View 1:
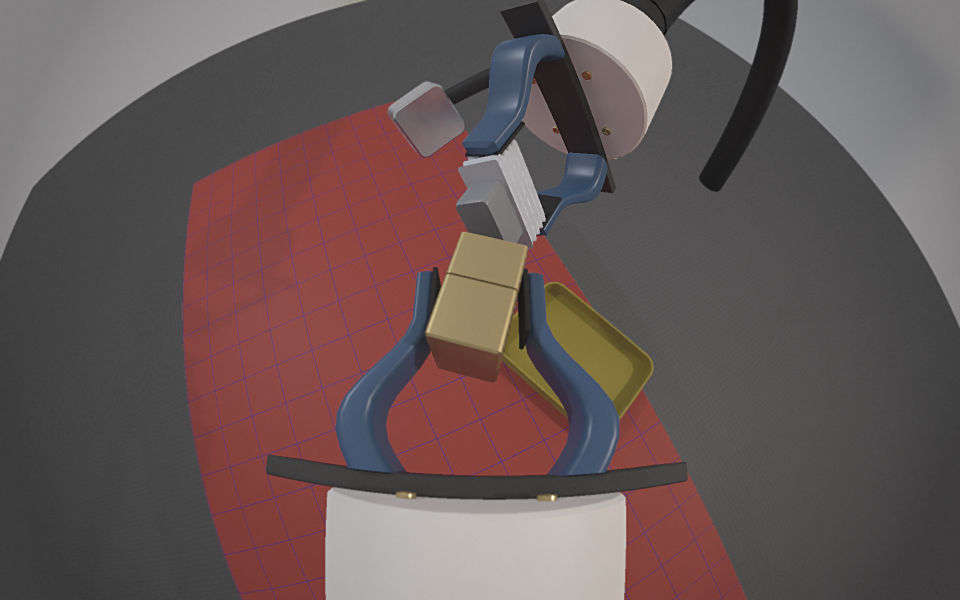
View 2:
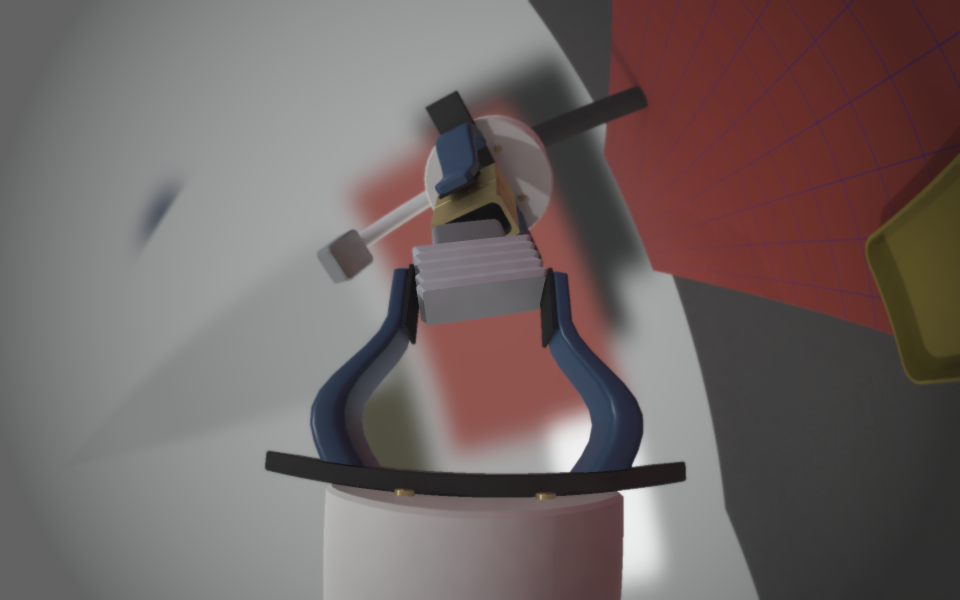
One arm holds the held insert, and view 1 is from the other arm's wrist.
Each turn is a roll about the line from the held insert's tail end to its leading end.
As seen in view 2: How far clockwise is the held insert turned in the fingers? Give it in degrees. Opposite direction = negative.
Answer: 0
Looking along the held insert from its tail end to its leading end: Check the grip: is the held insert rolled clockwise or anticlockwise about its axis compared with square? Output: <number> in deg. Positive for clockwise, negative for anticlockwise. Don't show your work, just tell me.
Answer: 0
